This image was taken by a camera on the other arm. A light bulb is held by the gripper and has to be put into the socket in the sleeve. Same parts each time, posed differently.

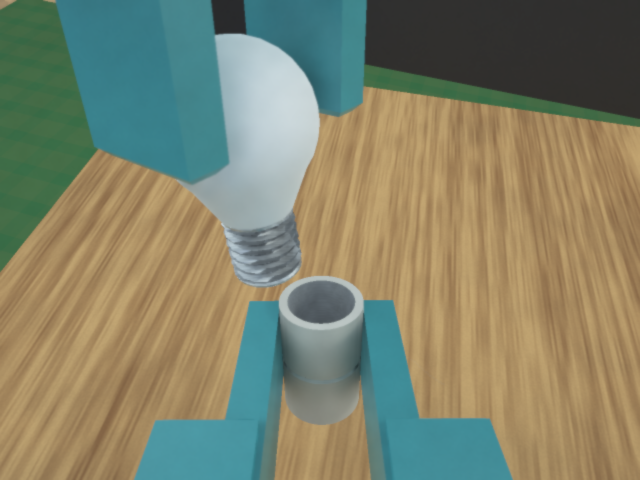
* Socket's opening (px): (321, 300)
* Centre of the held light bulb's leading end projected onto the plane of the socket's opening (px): (272, 314)

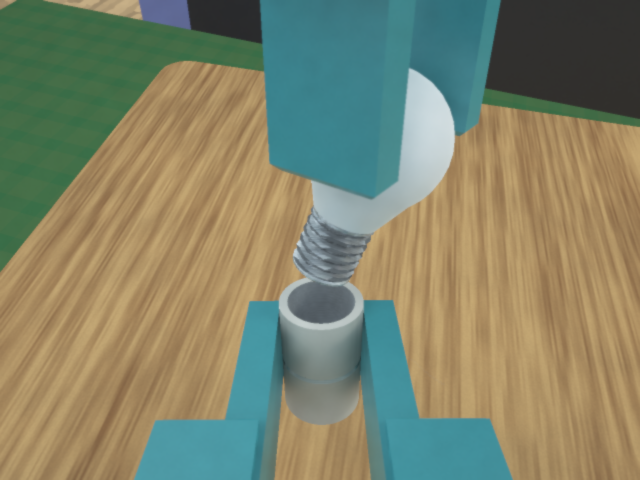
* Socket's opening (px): (321, 300)
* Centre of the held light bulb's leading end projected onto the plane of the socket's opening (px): (321, 295)

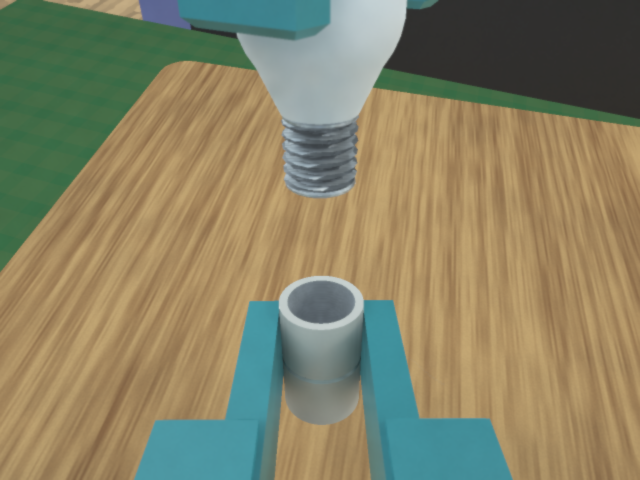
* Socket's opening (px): (321, 300)
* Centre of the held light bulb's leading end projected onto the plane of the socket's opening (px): (321, 300)

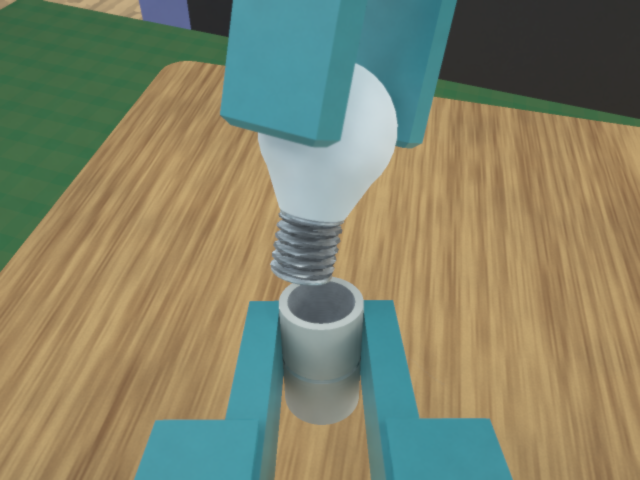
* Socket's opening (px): (321, 300)
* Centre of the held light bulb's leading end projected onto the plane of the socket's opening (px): (302, 299)

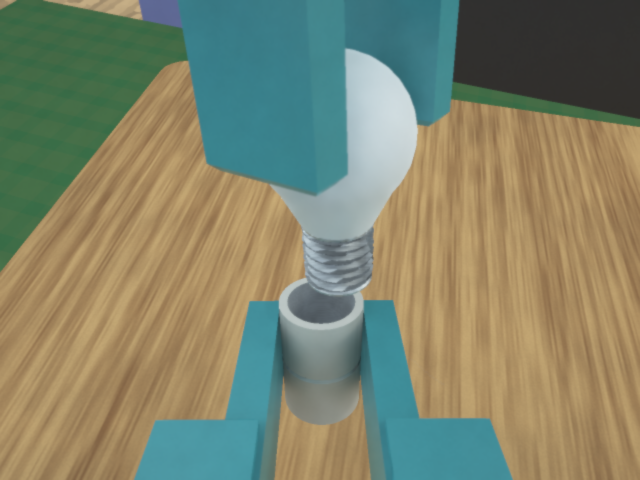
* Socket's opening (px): (321, 300)
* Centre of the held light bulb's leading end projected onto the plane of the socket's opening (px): (338, 313)
